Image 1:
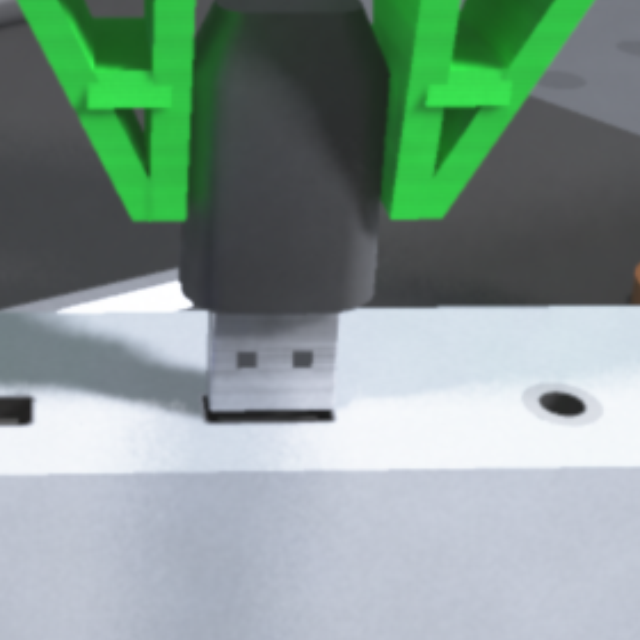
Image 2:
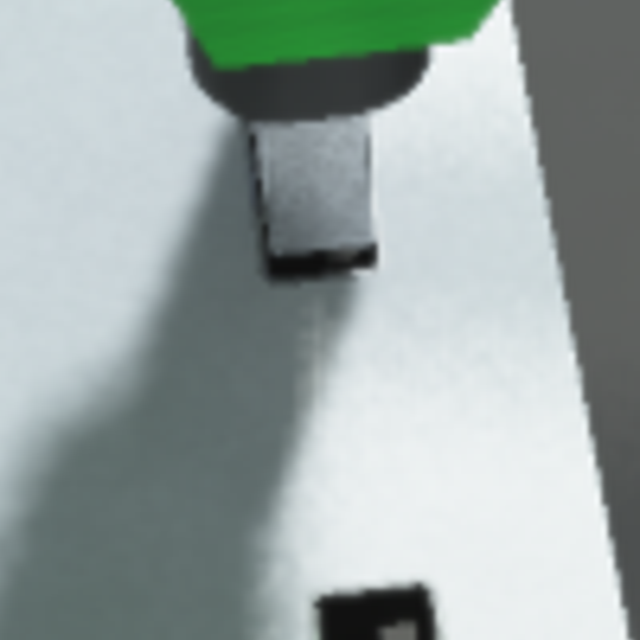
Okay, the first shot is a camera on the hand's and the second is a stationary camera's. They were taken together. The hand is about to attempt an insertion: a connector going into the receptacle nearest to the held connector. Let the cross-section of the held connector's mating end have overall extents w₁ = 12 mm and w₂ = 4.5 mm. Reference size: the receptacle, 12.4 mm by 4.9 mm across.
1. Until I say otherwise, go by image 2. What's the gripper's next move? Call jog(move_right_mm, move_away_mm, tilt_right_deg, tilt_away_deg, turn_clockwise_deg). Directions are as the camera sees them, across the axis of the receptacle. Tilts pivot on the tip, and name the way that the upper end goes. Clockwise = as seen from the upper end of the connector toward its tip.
jog(0.0, -0.2, 0, 0, 0)
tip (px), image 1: (269, 398)
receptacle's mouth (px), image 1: (267, 407)
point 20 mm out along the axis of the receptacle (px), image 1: (276, 222)
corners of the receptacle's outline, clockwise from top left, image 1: (201, 395), (325, 393), (334, 421), (206, 422)
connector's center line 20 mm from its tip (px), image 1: (278, 211)
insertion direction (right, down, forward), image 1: [0.00, 0.94, 0.35]
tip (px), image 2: (307, 147)
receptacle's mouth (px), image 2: (308, 165)
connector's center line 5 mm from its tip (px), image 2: (303, 74)
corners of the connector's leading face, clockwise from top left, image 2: (242, 51), (342, 40), (374, 247), (271, 259)
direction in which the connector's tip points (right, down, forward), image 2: [-0.02, 0.62, 0.79]
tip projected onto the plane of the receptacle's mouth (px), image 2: (308, 162)
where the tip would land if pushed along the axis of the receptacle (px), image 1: (268, 407)
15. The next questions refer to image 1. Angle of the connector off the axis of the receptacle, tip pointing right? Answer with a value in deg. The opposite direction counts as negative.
0
